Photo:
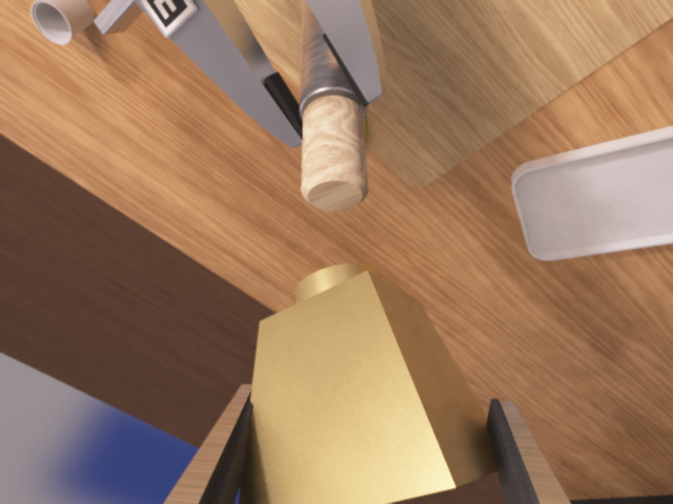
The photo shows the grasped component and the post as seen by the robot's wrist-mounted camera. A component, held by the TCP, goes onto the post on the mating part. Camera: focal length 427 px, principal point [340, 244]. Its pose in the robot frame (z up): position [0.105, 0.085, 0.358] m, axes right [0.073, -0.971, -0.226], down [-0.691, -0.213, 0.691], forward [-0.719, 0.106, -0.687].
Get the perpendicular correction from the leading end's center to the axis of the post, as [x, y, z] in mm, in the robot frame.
[11.1, 0.4, 3.5]
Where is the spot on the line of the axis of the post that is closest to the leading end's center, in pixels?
[336, 269]
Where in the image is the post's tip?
[335, 196]
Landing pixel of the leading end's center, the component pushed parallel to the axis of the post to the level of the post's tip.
[336, 215]
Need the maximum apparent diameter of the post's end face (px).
55
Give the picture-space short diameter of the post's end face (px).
31
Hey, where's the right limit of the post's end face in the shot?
[362, 196]
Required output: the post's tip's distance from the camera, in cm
14.0 cm
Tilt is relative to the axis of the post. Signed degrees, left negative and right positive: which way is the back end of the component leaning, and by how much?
+11°
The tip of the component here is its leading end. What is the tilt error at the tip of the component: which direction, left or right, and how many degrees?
Left, 11°
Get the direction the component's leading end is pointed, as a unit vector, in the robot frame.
[0.21, 0.44, -0.87]
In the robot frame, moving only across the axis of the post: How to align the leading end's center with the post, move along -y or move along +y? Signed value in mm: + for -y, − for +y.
-0.4
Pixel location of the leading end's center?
[337, 284]
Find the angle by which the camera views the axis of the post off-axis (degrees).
56
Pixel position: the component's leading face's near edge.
[337, 264]
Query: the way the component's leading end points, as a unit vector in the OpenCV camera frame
[-0.21, -0.84, 0.49]
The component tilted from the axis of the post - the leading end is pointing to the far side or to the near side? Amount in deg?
3° to the far side
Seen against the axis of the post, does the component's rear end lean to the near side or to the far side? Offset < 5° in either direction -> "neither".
neither
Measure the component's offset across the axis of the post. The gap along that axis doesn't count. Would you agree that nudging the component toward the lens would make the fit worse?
No
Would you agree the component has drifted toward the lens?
No
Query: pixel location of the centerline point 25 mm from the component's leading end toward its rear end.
[355, 360]
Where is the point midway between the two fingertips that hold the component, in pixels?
[373, 404]
